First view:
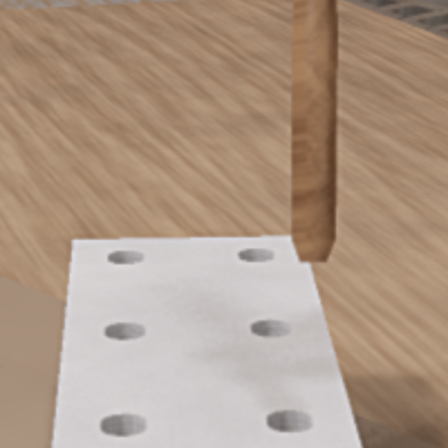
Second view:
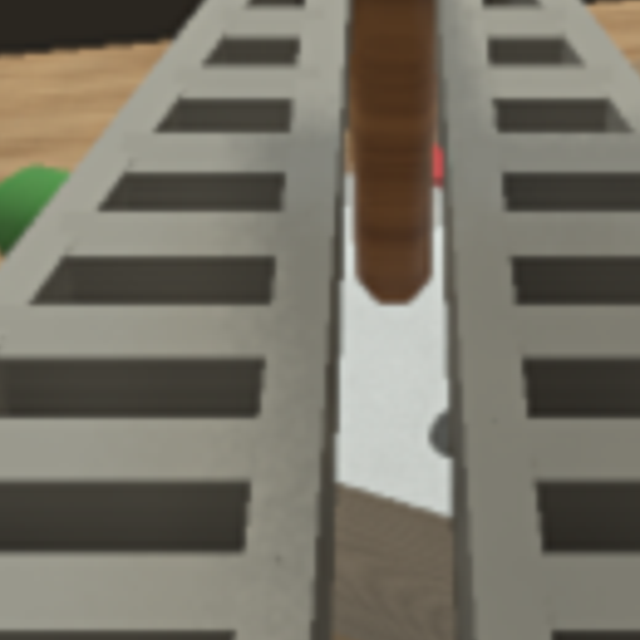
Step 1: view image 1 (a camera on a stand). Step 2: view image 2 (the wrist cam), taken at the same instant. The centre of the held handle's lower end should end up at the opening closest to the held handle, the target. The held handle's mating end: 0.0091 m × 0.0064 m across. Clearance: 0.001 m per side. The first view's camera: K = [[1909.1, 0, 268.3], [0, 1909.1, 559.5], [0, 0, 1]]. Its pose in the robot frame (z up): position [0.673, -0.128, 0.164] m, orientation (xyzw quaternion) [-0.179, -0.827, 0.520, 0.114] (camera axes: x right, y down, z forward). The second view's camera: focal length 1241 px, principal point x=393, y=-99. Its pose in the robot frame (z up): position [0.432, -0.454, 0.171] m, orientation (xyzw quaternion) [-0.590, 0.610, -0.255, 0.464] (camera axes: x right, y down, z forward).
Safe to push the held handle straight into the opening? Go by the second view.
Not yet. Swing the held handle's top 12° left and 13° away from the camera, pivoting on its leading end. Roll it 25° clockwise, as seen from its top. Shift the held handle 2.8 mm right and 2.6 mm away from the camera. Then push it straight in.
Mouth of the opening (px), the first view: x=289, y=421
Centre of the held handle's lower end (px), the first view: x=313, y=262
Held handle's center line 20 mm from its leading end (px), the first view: x=313, y=143
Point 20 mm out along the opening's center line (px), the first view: x=290, y=313
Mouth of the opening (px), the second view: x=469, y=433
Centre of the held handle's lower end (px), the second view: x=393, y=291
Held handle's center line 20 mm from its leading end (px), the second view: x=393, y=176
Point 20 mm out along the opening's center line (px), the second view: x=429, y=323
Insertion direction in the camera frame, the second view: [0.26, 0.86, 0.44]
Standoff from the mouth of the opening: 29.1 mm
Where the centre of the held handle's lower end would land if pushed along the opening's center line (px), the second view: x=454, y=457
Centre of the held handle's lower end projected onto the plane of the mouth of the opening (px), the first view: x=311, y=421
